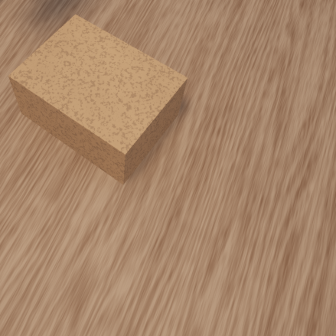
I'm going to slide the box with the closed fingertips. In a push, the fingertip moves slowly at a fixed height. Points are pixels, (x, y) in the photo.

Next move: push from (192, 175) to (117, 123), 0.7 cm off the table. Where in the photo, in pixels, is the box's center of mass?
(98, 96)

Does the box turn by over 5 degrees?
No.
